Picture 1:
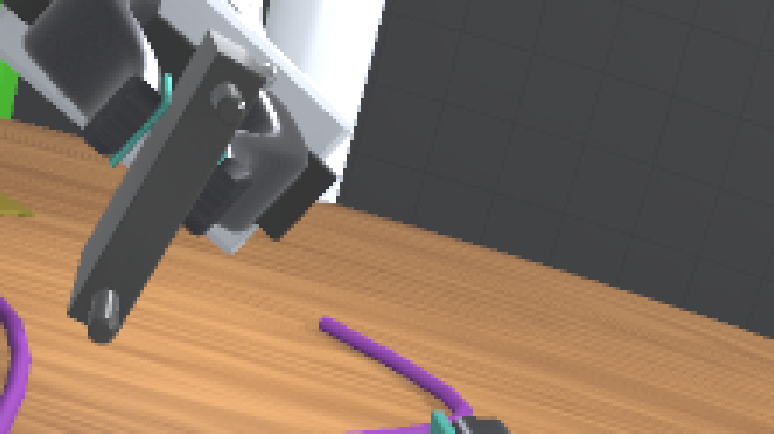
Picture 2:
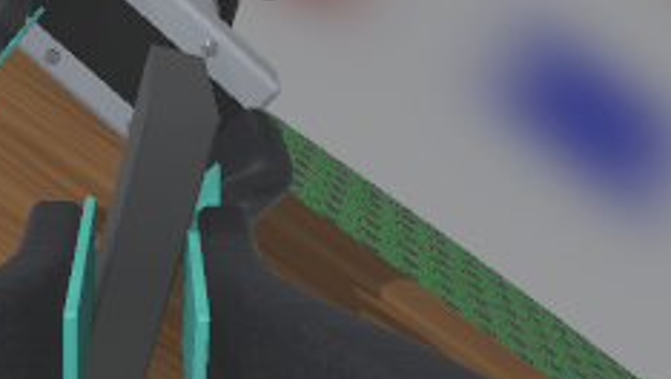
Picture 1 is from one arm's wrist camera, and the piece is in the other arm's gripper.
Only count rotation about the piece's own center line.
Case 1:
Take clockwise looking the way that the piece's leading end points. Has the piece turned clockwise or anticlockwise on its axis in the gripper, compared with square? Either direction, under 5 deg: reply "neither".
Clockwise
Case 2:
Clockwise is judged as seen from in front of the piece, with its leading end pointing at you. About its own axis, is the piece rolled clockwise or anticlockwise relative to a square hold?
Anticlockwise
